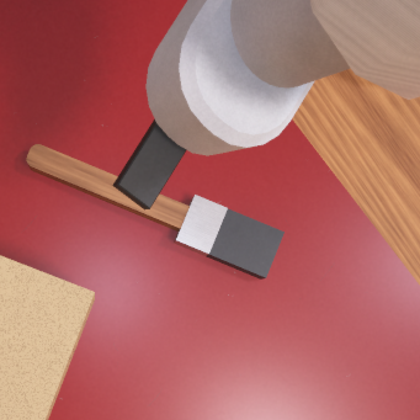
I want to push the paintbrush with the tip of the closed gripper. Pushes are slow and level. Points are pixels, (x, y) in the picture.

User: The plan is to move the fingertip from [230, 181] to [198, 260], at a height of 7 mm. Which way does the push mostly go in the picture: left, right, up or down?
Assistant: down

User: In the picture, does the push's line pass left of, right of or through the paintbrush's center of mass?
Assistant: Right of it

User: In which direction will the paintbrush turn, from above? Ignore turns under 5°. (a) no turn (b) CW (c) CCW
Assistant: b
